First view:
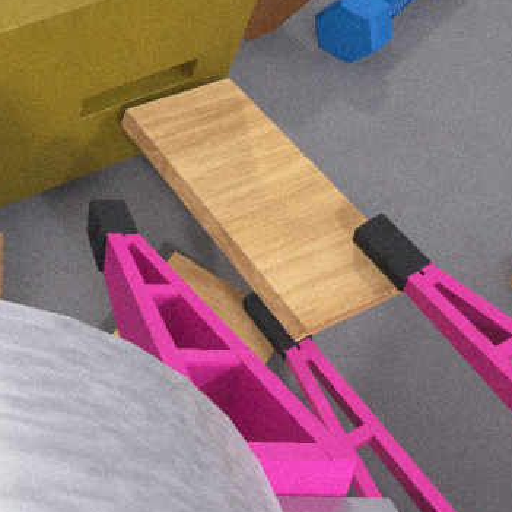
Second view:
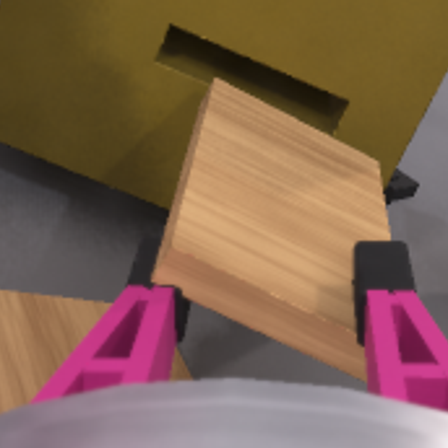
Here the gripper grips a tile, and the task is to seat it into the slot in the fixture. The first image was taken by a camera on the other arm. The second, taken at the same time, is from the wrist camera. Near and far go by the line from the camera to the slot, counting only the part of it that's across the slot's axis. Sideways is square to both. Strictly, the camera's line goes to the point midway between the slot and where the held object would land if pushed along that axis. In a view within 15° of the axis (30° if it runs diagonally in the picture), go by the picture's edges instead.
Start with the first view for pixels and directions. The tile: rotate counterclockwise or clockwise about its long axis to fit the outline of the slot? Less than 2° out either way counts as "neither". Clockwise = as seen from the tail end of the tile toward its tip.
Counterclockwise

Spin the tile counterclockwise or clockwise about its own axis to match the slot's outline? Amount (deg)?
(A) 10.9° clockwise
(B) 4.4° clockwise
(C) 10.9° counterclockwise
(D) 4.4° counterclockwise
D

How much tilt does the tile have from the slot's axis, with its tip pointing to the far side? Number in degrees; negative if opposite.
0.0

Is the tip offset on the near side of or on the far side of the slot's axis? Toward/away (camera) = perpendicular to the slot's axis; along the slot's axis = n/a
Far side

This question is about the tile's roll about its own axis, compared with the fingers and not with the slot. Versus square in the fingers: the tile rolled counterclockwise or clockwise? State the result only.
Clockwise
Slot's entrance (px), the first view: (139, 88)
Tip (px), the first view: (175, 100)
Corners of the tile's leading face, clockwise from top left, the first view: (125, 109), (228, 77), (221, 92), (120, 124)
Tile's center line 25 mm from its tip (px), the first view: (222, 153)
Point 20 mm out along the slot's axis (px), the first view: (176, 131)
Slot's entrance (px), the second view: (252, 82)
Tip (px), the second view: (290, 132)
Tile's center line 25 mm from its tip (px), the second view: (288, 175)
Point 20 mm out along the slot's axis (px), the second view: (248, 111)
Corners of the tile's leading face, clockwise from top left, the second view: (214, 76), (378, 161), (362, 185), (200, 103)
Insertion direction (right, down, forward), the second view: [0.02, -0.43, 0.90]
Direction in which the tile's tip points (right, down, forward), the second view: [0.02, -0.43, 0.90]
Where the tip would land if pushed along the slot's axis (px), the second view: (290, 124)
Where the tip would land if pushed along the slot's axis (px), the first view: (166, 90)
